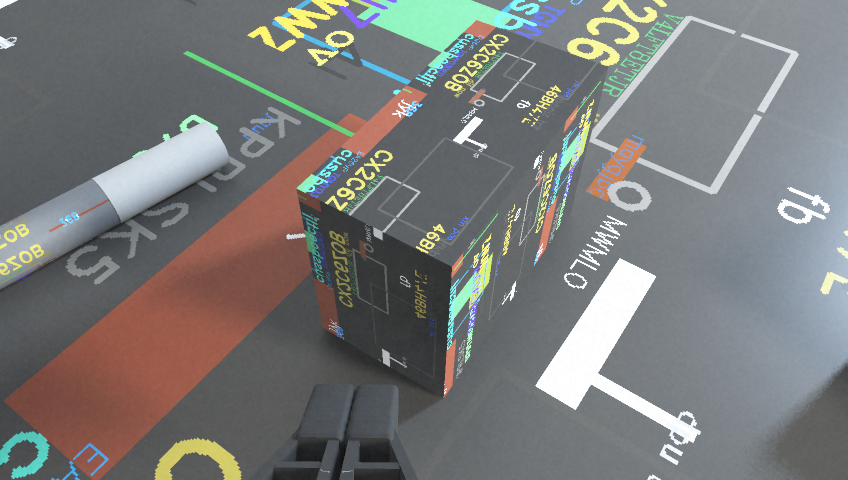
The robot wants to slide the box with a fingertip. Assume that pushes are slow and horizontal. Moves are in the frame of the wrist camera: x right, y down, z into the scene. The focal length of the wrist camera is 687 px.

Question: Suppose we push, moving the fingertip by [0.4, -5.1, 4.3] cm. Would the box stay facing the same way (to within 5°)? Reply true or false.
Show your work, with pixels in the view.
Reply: The push goes from [356, 423] to [388, 187].
In the view, it goes mostly up.
The center of mass is at [460, 201]. Projected to the push's height, it's at [462, 179].
The push's line passes left of the center of mass.
Pushing up, left of the center of mass, turns it clockwise.
Answer: false
